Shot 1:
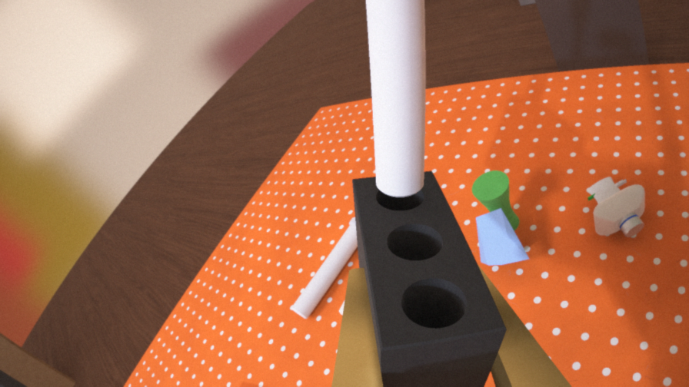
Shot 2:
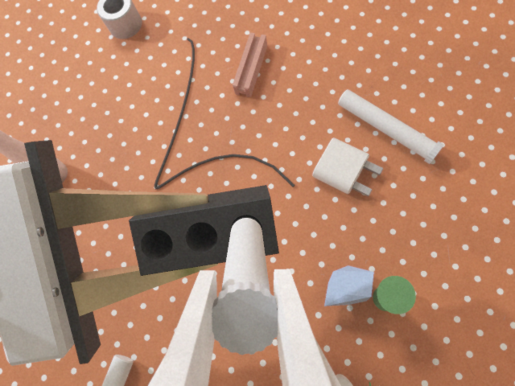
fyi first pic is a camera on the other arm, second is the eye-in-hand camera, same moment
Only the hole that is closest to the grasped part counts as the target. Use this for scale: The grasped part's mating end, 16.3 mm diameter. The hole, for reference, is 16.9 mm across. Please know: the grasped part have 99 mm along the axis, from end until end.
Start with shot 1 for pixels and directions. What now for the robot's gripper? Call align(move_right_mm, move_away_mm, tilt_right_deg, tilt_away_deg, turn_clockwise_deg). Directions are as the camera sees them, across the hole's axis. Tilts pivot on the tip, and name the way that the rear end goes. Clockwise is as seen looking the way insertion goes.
align(0.0, 0.0, 0, 0, 0)
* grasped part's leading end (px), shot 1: (400, 184)
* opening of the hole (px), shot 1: (400, 196)
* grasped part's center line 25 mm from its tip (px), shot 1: (399, 117)
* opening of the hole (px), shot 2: (246, 230)
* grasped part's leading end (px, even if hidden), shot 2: (246, 232)
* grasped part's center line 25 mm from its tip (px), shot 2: (246, 246)
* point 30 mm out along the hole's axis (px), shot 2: (246, 246)
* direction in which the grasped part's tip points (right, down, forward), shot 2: [-0.03, -0.16, 0.99]
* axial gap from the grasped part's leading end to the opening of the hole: 4.8 mm
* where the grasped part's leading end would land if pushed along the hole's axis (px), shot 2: (246, 230)
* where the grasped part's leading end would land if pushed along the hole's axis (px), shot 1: (400, 196)

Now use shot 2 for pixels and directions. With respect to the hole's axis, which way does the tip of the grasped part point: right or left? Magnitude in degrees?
0 degrees
